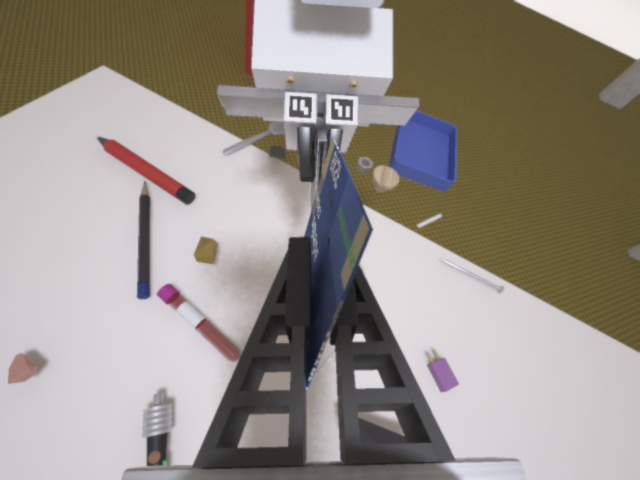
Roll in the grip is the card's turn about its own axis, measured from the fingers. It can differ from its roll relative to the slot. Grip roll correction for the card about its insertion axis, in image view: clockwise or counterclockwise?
counterclockwise
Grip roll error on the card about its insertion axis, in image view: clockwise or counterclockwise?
clockwise
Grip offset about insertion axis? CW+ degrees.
+15.6°
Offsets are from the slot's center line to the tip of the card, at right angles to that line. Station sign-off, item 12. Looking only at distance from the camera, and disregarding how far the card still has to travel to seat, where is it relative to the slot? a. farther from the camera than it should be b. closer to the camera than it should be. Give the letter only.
b
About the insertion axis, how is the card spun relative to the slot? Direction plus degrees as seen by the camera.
CW 11.8°
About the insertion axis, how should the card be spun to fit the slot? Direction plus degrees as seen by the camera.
CCW 11.8°
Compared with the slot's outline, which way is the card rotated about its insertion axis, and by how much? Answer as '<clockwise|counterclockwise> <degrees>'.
clockwise 11.8
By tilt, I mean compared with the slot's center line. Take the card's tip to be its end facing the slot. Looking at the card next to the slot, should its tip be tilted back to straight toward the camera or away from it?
Its tip should be tilted back toward the camera.
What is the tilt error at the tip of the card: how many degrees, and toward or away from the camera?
5.7° away from the camera
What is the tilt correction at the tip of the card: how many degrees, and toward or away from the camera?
5.7° toward the camera
